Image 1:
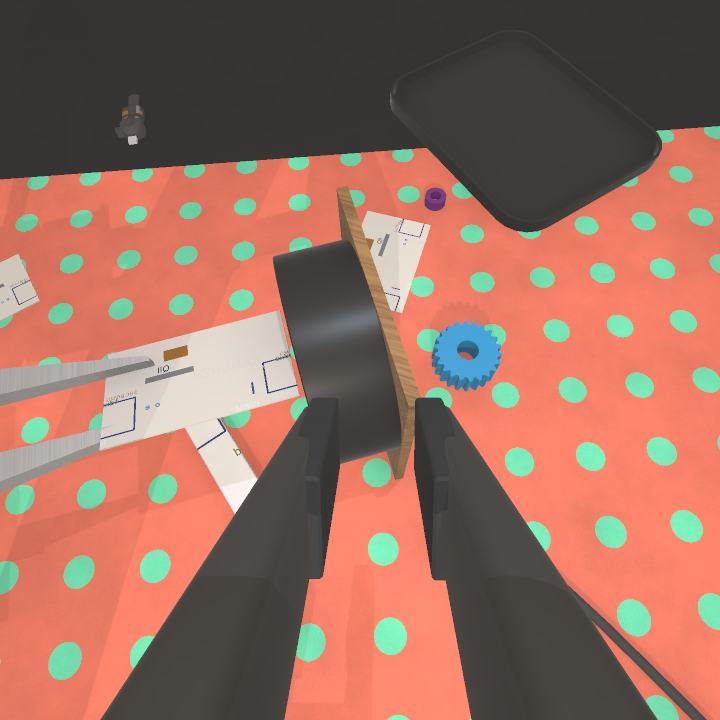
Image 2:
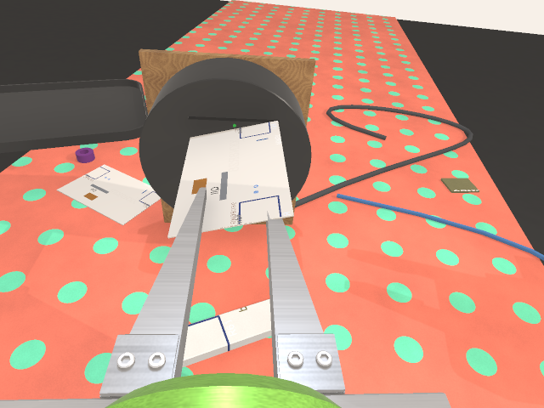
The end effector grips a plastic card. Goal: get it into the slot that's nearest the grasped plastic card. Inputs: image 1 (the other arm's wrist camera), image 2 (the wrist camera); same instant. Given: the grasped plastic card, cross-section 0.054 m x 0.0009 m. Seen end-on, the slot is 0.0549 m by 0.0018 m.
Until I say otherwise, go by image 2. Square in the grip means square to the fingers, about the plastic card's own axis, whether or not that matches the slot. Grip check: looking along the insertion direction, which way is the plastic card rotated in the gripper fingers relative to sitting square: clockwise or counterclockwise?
Counterclockwise

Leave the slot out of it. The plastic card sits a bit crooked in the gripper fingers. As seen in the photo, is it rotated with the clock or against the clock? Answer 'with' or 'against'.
against

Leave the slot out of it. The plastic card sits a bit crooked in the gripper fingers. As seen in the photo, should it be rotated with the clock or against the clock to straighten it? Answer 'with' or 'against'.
with

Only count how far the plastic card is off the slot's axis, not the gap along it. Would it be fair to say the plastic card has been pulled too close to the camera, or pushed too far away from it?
pushed

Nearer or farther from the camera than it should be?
farther

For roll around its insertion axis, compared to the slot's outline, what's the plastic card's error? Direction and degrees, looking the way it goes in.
Counterclockwise 14.2°

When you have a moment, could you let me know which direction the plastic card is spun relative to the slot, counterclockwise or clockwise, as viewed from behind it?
Counterclockwise

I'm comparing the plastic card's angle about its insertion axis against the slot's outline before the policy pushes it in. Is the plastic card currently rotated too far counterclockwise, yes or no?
Yes.
